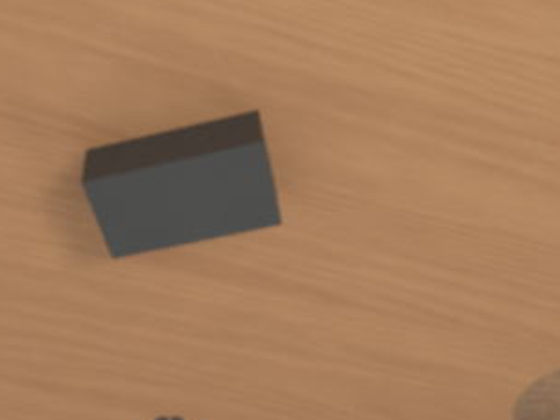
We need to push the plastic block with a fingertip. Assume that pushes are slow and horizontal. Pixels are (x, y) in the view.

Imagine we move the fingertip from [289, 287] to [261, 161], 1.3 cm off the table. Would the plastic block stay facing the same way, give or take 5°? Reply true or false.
false
